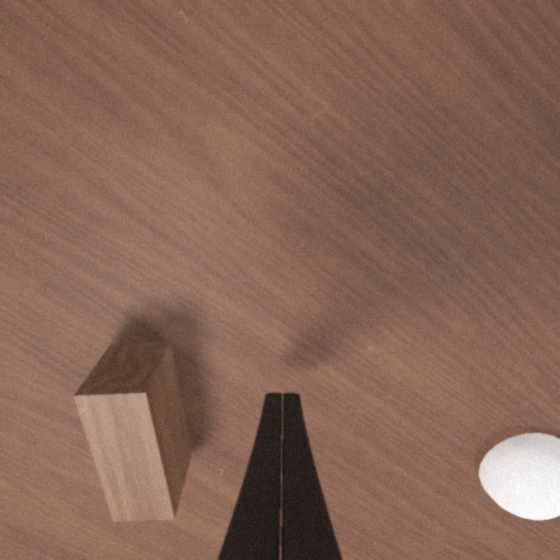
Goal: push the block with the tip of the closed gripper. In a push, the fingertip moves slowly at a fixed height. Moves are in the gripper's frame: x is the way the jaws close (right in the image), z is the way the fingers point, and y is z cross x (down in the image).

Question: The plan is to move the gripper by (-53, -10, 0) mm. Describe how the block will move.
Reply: It slides, and turns counterclockwise by about 25° (seen from above).
